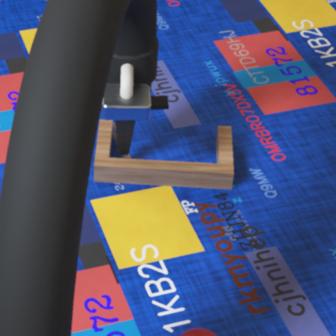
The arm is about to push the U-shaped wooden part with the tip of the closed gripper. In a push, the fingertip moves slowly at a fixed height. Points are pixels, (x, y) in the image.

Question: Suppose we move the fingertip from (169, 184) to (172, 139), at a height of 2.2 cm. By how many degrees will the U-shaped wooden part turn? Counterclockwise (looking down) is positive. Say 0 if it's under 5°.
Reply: 21
